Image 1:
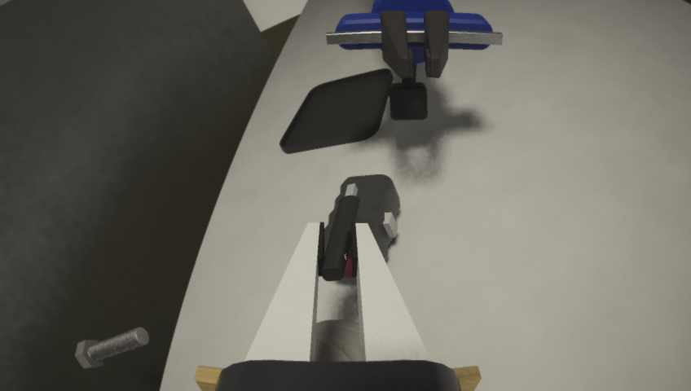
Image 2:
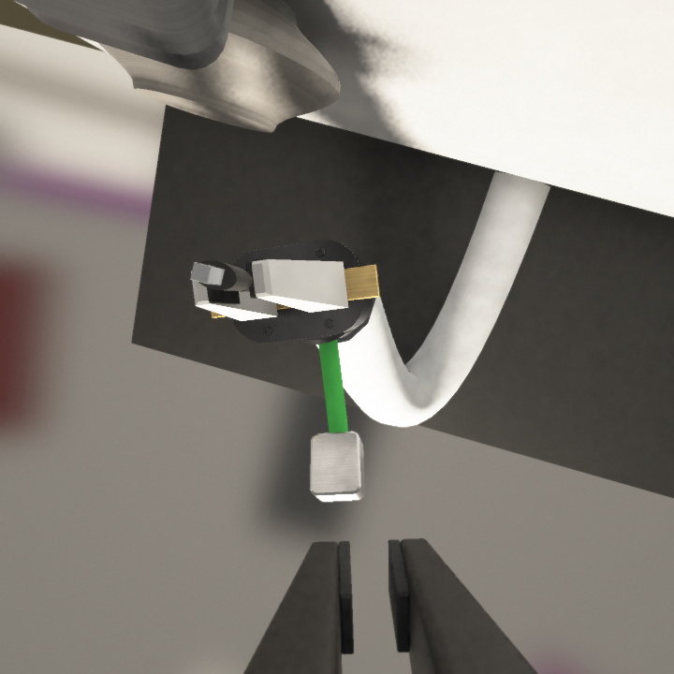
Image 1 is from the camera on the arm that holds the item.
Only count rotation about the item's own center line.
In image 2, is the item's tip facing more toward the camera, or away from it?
Toward
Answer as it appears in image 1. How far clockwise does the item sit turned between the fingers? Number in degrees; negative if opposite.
-22
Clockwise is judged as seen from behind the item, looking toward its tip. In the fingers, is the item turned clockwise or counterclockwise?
Counterclockwise
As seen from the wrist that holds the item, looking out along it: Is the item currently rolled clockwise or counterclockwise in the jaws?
Counterclockwise
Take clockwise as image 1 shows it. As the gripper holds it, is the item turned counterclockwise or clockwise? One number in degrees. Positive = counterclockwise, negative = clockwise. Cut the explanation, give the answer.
22
